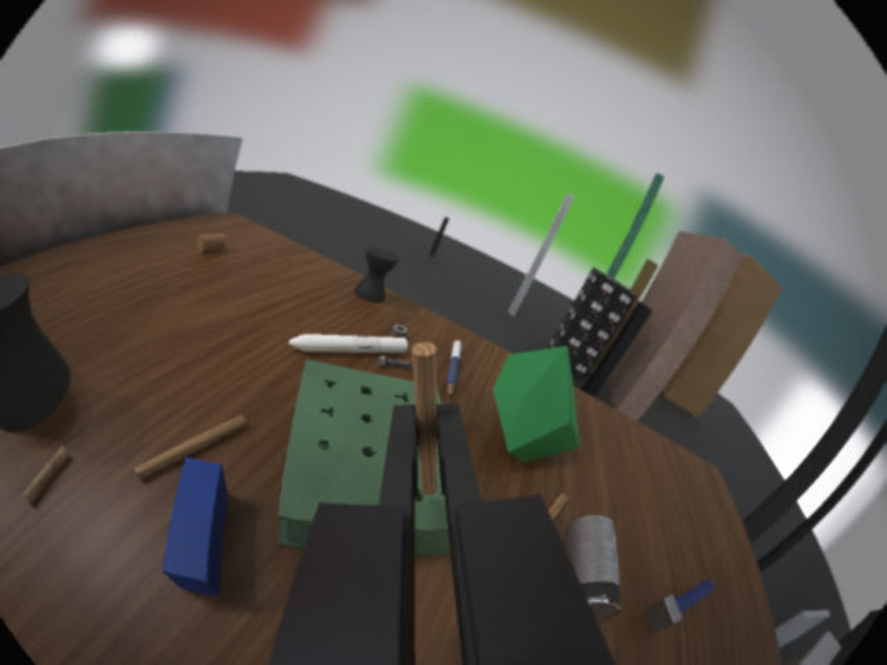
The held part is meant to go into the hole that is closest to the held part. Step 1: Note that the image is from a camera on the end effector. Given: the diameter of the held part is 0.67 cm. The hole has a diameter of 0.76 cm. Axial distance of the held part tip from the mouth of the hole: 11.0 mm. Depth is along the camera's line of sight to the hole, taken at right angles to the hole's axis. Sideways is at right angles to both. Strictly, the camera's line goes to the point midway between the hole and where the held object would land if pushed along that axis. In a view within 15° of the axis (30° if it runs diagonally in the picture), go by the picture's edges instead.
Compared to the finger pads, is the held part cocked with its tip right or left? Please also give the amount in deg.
0°
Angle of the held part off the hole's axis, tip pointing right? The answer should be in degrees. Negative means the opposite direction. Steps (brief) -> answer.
Tip at [429, 488]
50 mm back along its center line: [426, 407]
If it were straight, that would be at [481, 409]
The difference has a component of 46.9 px left
At about 3.06 px/mm, that's 46.9 / 3.06 = 15.3 mm
Its rear end leans asin(15.3 / 50) = 18° that way, so its tip points right
Answer: 18
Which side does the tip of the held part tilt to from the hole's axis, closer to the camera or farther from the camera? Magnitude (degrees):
farther, 13°
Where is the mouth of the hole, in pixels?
[416, 494]
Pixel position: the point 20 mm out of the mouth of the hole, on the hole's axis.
[432, 470]
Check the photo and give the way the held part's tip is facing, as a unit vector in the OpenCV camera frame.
[0.00, 0.84, 0.54]
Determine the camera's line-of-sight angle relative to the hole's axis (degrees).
37°
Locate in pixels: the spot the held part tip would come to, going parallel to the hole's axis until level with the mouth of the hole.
[420, 500]
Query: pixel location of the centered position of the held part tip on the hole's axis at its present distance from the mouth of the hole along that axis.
[424, 482]
